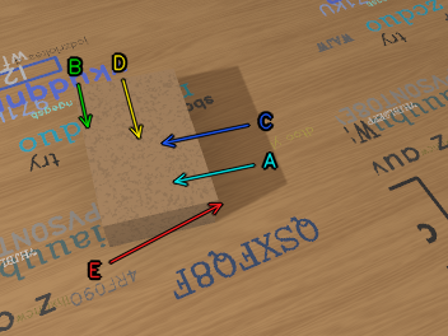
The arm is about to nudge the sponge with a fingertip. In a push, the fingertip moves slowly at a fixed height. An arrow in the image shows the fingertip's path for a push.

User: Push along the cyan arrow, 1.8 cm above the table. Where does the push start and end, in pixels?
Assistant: From (253, 165) to (175, 181)

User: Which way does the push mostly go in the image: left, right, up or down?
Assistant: left

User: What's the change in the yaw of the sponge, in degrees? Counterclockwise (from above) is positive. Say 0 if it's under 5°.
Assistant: -20
